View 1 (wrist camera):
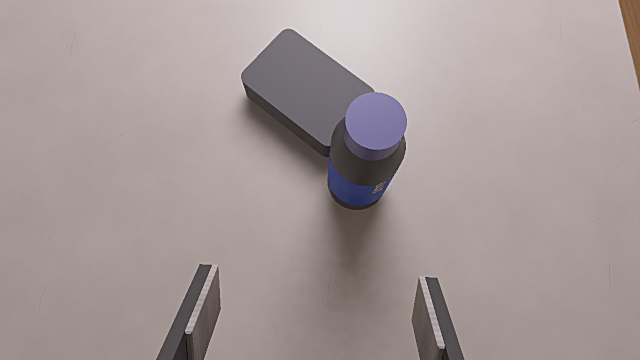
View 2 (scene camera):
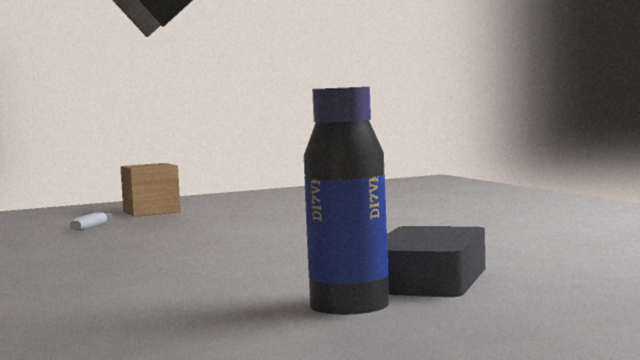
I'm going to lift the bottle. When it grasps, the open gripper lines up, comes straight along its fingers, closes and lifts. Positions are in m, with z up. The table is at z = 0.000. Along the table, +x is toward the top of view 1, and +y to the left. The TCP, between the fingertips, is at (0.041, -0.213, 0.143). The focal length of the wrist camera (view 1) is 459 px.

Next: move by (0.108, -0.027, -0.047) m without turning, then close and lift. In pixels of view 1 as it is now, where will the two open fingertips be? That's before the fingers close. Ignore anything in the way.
(307, 66) and (438, 74)

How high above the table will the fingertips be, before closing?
0.096 m

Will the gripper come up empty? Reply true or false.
true
